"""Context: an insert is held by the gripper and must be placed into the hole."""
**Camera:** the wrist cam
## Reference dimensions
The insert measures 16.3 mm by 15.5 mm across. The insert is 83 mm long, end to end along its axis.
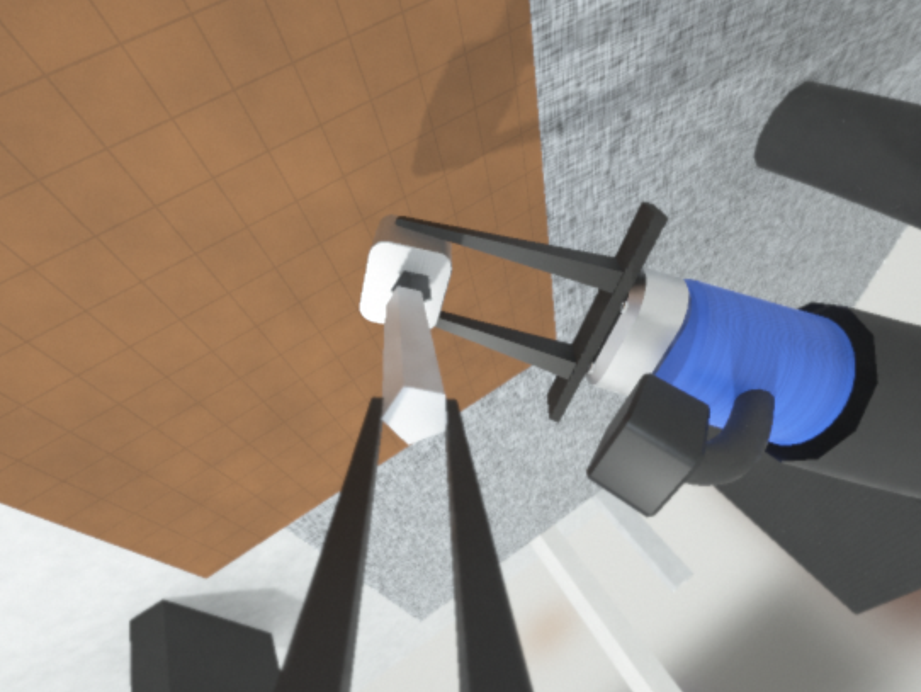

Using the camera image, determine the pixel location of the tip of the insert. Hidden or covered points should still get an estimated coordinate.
(405, 304)

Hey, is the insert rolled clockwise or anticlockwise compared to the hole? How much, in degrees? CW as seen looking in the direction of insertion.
Clockwise, 2°

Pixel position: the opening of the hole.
(412, 289)

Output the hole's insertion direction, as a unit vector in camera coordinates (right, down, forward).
[0.00, -0.53, 0.85]

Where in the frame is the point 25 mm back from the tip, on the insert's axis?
(407, 326)

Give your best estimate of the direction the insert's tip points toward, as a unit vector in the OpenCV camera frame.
[-0.10, -0.37, 0.92]

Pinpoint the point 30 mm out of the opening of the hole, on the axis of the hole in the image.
(408, 326)

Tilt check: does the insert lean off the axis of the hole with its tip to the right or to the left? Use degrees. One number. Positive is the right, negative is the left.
-4

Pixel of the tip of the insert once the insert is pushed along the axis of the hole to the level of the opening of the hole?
(407, 290)

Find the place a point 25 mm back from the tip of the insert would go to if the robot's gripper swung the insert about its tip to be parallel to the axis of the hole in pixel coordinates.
(401, 338)

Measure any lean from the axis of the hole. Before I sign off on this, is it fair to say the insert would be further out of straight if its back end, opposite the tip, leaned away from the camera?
No

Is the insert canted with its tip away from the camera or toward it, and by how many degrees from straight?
Tip away from the camera, 11°

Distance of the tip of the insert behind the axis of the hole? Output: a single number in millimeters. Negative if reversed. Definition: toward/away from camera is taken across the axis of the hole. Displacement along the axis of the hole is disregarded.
1.0

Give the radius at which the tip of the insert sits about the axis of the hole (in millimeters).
2.4 mm
